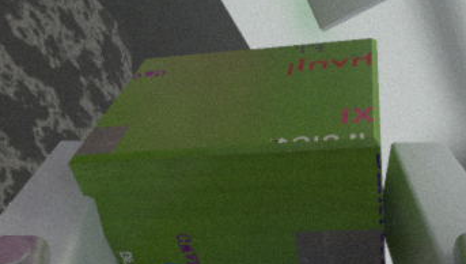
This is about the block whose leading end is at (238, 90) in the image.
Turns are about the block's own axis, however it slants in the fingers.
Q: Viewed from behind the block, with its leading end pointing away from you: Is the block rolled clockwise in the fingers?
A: no
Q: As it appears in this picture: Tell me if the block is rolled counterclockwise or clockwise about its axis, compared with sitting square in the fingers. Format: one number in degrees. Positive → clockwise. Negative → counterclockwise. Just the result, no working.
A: +10
